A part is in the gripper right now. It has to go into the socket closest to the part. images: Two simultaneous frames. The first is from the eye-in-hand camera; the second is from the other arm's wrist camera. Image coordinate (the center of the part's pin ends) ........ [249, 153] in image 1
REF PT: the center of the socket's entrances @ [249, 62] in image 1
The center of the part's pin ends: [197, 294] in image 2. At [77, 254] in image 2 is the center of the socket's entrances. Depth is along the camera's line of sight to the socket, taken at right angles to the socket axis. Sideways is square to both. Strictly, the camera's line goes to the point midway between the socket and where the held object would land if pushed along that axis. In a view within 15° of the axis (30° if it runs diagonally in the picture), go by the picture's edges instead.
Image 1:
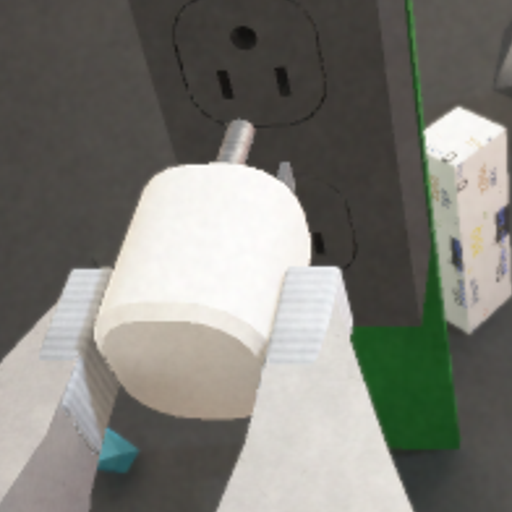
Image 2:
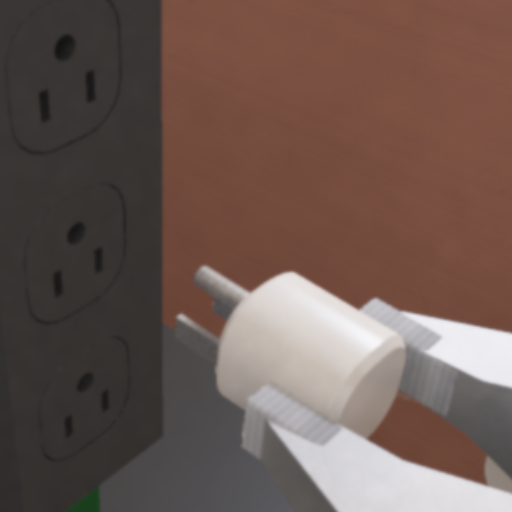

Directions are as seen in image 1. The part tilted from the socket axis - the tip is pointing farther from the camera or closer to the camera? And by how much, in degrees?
3 degrees closer
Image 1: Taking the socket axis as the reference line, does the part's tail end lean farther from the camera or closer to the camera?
Farther
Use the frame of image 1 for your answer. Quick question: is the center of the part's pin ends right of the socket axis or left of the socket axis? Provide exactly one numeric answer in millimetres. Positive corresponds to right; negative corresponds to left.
6.7
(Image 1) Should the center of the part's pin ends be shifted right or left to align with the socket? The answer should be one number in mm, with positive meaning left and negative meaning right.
6.7
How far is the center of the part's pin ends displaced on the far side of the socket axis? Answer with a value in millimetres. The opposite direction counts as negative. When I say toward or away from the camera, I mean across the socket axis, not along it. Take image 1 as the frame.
-4.1
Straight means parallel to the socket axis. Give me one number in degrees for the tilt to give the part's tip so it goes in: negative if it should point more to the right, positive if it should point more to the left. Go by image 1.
-2°
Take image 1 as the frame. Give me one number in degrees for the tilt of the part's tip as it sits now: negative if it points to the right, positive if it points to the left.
+2°
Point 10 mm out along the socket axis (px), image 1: [236, 90]
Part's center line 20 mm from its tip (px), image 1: [224, 235]
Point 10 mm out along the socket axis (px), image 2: [107, 272]
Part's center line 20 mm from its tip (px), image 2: [266, 338]
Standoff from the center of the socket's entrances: 30.6 mm
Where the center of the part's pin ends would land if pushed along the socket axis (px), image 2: [102, 239]
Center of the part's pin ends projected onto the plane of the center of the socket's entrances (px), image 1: [285, 60]
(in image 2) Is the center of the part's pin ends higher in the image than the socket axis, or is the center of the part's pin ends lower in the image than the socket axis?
Higher
